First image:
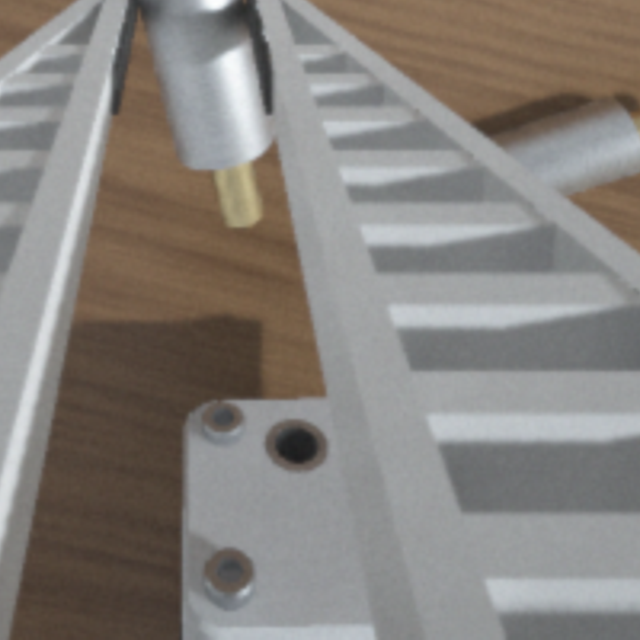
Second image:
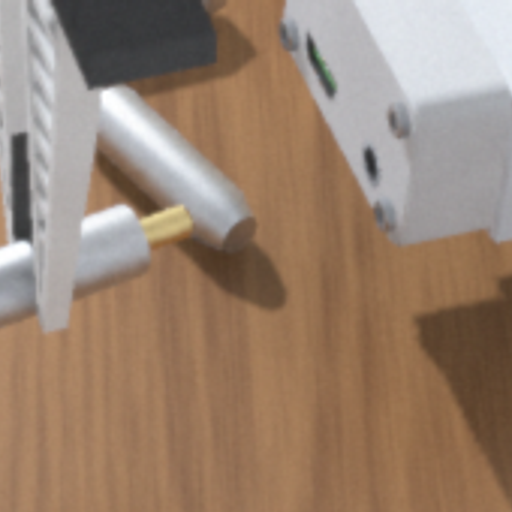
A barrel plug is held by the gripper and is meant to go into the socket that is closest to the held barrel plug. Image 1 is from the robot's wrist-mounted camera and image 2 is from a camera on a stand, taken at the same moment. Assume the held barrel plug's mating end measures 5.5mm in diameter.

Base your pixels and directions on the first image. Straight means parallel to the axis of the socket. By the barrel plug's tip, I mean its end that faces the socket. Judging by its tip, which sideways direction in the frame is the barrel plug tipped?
Right
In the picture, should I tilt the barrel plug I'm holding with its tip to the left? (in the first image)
Yes
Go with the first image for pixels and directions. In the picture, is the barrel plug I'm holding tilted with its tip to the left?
No
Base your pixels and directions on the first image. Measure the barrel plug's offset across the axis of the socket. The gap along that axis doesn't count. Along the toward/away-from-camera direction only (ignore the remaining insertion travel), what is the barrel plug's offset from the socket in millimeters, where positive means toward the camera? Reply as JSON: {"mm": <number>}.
{"mm": 3.2}
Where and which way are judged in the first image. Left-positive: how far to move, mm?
-6.6 mm
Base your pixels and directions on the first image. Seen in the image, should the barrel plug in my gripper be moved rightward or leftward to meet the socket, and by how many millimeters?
Rightward, 6.6 mm
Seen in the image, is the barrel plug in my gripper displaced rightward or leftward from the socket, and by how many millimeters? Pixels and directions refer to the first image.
Leftward, 6.6 mm
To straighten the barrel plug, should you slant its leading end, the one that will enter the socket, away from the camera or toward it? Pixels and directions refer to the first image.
toward
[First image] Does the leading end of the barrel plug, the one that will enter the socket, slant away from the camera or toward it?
away
